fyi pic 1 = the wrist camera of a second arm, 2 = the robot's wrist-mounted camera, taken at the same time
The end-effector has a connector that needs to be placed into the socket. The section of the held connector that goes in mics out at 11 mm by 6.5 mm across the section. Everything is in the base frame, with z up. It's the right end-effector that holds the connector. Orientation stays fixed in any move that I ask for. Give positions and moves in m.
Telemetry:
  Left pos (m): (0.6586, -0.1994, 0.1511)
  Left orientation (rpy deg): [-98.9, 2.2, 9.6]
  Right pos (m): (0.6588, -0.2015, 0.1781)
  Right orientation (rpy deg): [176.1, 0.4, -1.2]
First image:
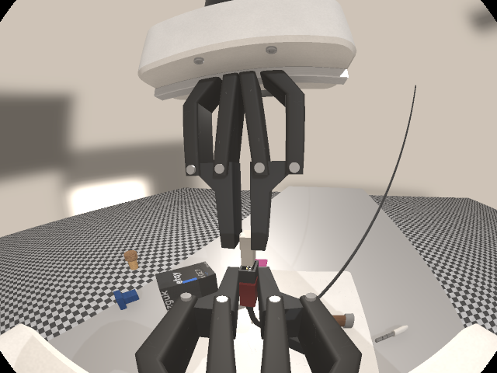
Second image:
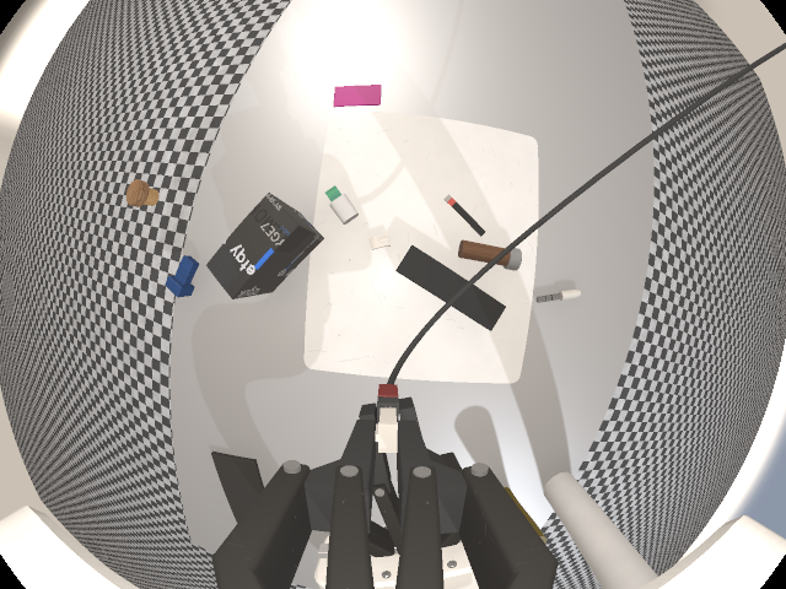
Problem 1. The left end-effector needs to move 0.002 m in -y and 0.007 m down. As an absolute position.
(0.6586, -0.2014, 0.1441)
